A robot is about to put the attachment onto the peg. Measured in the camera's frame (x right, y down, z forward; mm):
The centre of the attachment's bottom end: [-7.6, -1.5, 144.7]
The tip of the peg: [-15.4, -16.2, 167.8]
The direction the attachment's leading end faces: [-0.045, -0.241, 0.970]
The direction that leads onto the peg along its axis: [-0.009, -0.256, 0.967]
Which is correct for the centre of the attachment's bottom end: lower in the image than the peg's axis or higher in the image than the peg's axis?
lower

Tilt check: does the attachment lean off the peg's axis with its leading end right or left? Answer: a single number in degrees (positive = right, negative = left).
-2

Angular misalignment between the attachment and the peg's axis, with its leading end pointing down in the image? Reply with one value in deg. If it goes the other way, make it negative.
1

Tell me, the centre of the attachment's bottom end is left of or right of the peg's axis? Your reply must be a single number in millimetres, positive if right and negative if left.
8
